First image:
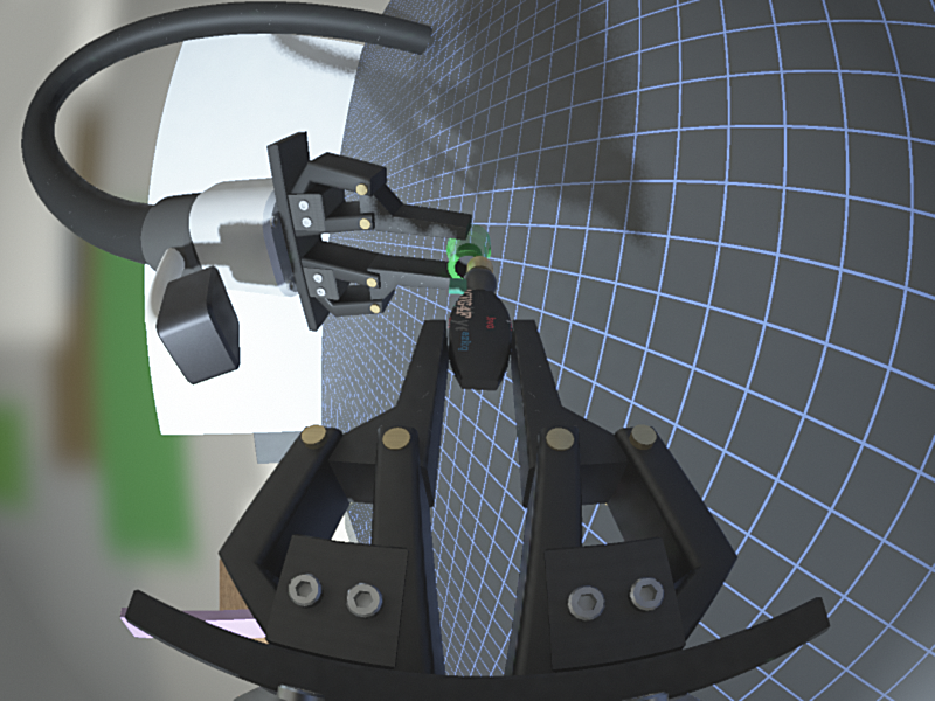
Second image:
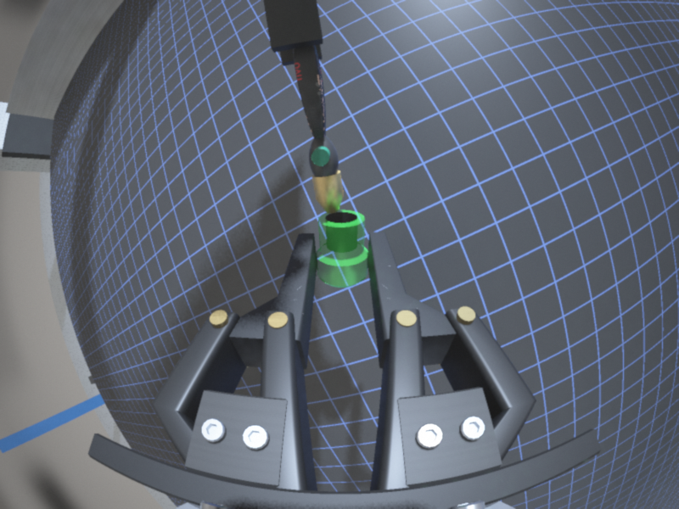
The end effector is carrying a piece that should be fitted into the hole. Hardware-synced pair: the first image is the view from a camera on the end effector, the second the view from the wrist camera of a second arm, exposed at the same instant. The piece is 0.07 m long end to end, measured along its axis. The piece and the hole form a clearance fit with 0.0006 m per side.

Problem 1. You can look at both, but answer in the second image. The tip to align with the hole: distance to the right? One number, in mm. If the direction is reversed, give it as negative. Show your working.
Tip at [332, 210], hole at [341, 217]
Gap along the axis ≈ 0.8 mm
Pushed straight in, it lands at [332, 213]
Its miss has a component of 9.1 px to the left
Scale that way ≈ 2.86 px/mm
Offset = 9.1 / 2.86 = 3.2 mm
Answer: +3.2
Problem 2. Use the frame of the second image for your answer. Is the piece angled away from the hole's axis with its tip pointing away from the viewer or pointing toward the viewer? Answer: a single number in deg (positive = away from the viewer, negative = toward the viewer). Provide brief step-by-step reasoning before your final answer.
Tip at [332, 210]
50 mm back along its center line: [309, 69]
If it were straight, that would be at [327, 67]
The difference has a component of 0.2 px toward the viewer
At about 0.57 px/mm, that's 0.2 / 0.57 = 0.4 mm
Its tail end leans asin(0.4 / 50) = 0° that way
Answer: 0
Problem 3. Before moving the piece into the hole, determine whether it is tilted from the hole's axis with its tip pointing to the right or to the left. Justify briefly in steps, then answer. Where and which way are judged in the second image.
Tip at [332, 210]
50 mm back along its center line: [309, 69]
If it were straight, that would be at [327, 67]
The difference has a component of 18.6 px to the left
At about 3.15 px/mm, that's 18.6 / 3.15 = 5.9 mm
Its tail end leans asin(5.9 / 50) = 7° that way, so its tip points to the right
Answer: Right
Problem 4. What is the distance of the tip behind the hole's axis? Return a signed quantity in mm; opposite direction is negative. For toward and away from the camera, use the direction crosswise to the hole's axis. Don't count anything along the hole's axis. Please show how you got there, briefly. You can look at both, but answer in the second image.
The second image: tip at [332, 210], hole at [341, 217]
The first image: tip at [479, 262], hole at [468, 267]
Let g be the gap along the axis, d the offset away from the second image's camera, and s the offset to the right in the second image
s ≈ -3.2 mm
In the second image it looks 2.3 mm out along the axis: 0.94 g + 0.35 d + 0.01 s = 2.3
In the first image it looks 4.5 mm across the axis (right is positive): 1.0 d + 0.01 s = 4.5
Solving: g = 0.8 mm, d = 4.5 mm
Answer: +4.5
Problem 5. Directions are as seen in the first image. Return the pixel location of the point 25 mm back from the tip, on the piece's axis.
[479, 292]
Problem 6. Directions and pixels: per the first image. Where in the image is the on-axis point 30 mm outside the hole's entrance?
[465, 314]
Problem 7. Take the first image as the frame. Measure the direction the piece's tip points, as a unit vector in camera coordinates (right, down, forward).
[0.03, -0.61, 0.79]
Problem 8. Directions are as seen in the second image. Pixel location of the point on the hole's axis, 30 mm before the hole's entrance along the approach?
[339, 128]
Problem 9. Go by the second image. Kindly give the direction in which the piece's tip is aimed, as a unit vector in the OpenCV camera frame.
[0.14, 0.87, 0.48]
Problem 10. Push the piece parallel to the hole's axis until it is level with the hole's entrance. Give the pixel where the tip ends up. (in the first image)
[479, 261]
